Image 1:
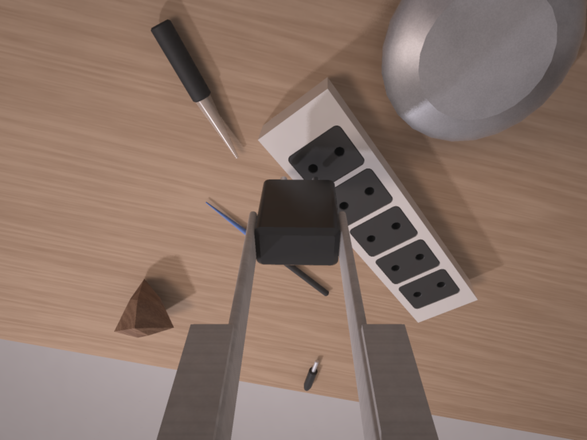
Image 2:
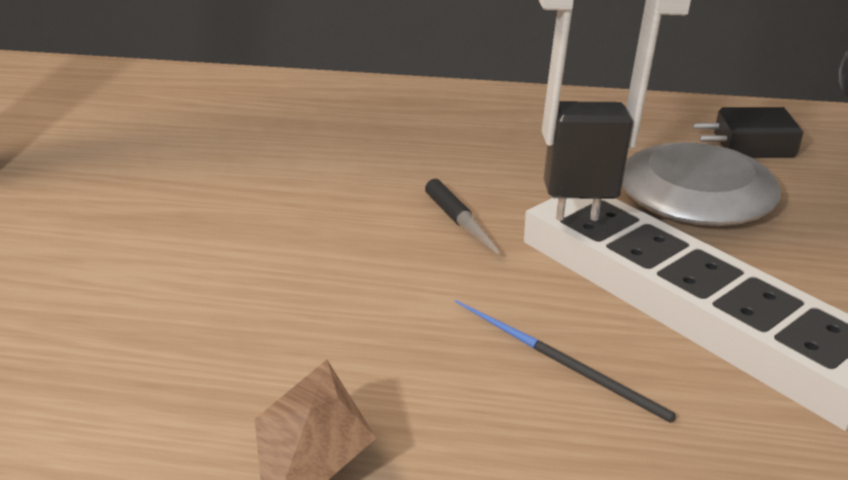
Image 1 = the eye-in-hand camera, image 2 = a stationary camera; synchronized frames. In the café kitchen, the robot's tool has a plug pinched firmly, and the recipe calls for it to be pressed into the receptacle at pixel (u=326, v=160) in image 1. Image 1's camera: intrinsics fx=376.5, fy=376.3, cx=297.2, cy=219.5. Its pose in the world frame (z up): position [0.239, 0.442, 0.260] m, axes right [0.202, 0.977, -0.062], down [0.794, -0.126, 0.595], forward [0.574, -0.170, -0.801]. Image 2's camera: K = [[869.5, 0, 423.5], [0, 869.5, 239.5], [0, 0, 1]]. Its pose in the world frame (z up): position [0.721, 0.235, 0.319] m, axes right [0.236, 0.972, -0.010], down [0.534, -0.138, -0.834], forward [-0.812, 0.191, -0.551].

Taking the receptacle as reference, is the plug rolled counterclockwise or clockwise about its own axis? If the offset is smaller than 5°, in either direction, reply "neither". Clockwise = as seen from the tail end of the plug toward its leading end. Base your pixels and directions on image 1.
clockwise

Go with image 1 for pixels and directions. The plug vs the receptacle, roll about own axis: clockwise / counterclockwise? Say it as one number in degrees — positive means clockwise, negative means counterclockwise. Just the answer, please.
38

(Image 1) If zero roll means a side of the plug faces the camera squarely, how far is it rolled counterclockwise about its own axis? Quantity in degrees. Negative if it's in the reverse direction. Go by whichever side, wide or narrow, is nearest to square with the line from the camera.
2

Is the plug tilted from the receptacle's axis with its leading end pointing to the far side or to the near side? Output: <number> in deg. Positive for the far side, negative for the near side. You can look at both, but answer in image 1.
1

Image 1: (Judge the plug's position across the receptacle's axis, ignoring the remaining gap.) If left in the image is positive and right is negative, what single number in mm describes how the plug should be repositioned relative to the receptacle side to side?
-15.0 mm

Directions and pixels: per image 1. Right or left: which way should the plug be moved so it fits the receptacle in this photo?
right

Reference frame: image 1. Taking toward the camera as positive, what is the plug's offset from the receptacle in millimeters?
-9.8 mm

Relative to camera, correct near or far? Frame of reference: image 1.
Near

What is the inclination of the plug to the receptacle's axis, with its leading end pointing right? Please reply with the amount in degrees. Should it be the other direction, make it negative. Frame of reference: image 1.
-2

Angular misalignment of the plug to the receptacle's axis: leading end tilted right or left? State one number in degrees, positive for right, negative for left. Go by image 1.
-2
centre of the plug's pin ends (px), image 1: x=299, y=179
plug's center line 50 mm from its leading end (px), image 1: x=297, y=230
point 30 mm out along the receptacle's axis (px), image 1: x=326, y=187
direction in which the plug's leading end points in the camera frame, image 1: [0.02, -0.58, 0.81]
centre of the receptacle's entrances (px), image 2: x=599, y=220
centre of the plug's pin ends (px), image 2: x=576, y=219
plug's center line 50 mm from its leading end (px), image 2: x=588, y=136
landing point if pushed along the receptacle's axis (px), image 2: x=575, y=229
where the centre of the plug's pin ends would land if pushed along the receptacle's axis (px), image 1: x=300, y=173
